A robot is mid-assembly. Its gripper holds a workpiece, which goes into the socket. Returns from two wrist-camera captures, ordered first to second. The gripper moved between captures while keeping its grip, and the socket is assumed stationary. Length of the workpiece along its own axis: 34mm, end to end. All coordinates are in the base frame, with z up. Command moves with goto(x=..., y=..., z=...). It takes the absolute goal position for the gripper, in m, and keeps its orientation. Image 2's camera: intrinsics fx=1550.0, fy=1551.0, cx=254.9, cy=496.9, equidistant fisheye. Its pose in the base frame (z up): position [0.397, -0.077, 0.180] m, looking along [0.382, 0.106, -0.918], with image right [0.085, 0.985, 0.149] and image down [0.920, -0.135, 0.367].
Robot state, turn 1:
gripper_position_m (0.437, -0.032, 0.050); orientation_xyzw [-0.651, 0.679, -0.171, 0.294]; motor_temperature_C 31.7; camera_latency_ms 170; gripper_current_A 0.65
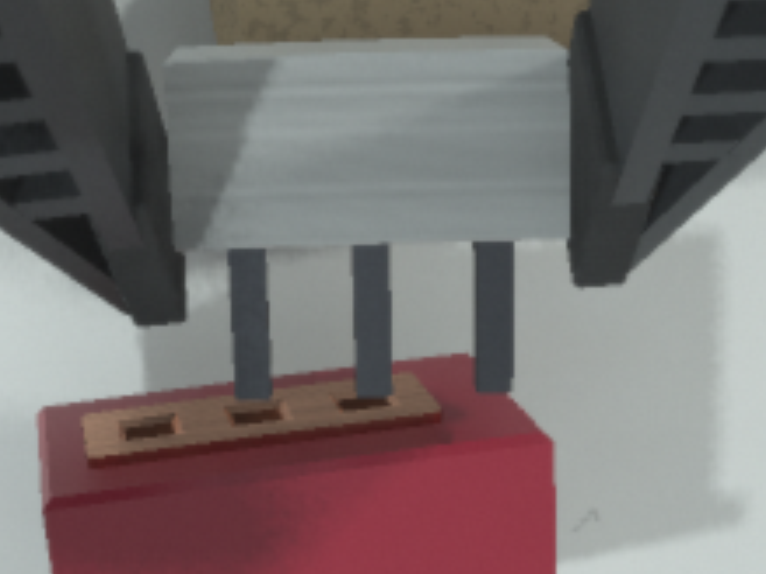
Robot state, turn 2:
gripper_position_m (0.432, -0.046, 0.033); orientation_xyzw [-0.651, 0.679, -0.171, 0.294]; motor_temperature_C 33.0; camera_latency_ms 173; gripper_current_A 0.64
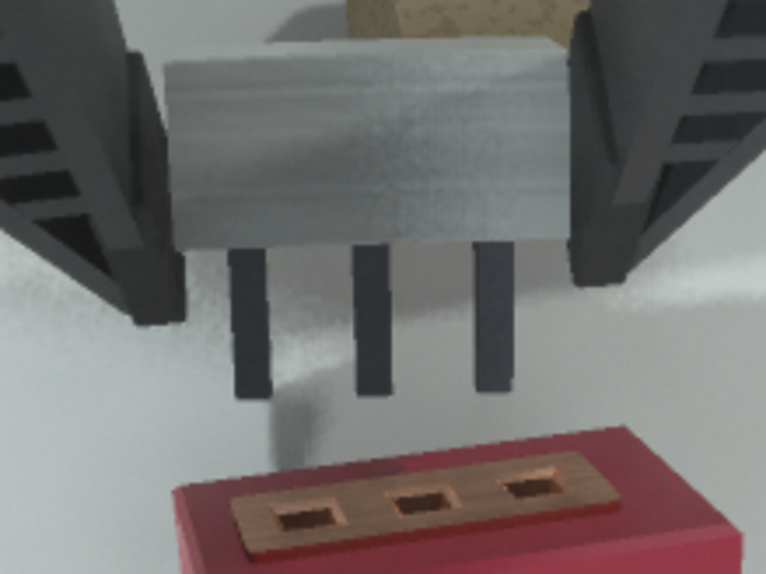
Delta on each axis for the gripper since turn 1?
(-0.005, -0.014, -0.017)
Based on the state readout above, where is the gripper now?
(0.432, -0.046, 0.033)
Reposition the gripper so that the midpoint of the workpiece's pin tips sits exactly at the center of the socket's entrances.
goto(x=0.443, y=-0.042, z=0.035)
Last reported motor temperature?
33.0 C
